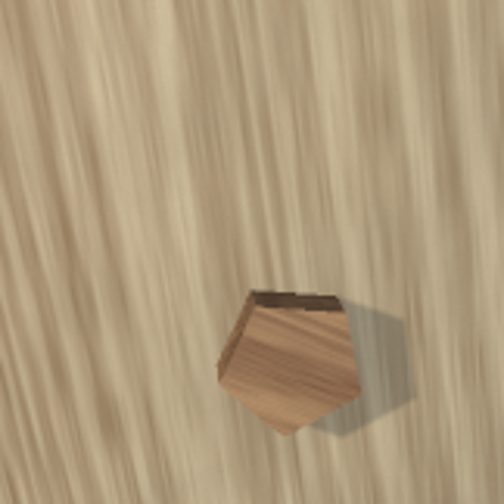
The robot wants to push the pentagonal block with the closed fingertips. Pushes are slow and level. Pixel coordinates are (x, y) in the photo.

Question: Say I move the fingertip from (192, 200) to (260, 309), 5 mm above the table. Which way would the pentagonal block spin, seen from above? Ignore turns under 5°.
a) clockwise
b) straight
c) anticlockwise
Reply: b
